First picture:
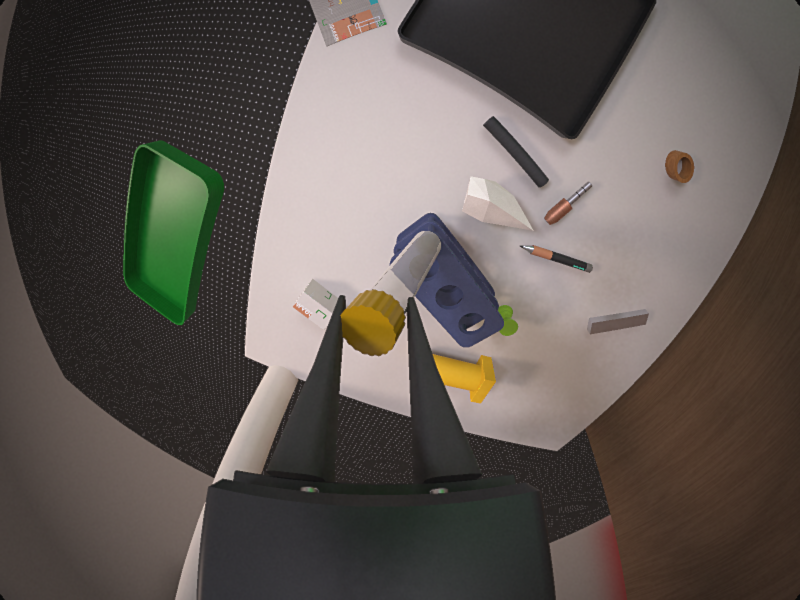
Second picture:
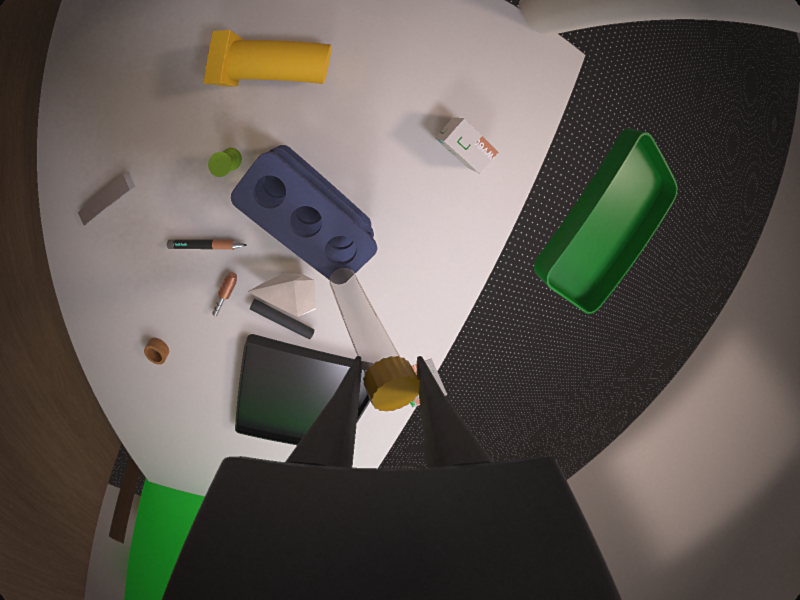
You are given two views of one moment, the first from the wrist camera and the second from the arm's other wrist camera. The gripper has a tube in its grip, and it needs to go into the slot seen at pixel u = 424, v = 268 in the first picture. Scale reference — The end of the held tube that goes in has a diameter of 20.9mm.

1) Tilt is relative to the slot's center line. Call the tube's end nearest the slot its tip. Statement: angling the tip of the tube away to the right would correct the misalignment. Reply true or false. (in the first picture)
false
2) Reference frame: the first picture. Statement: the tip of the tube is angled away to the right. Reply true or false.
true
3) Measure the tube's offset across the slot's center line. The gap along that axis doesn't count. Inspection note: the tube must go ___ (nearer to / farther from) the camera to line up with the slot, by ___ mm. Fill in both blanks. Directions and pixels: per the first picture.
Farther from, 21.8 mm
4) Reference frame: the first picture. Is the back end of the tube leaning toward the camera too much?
Yes
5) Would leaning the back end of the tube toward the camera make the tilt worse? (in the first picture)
Yes
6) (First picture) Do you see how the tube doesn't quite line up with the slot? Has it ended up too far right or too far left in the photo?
It's ended up too far right.
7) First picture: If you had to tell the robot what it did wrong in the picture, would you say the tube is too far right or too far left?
I'd say it's too far right.
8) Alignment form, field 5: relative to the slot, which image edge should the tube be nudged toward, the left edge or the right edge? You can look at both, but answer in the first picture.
Left edge
